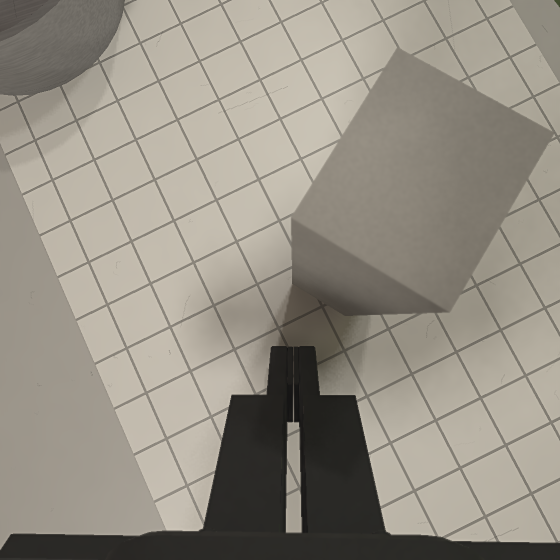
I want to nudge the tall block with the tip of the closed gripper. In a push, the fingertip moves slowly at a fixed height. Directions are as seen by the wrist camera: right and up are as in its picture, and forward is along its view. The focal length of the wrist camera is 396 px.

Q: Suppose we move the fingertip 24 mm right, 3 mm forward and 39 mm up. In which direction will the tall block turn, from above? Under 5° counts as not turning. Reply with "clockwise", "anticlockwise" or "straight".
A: anticlockwise
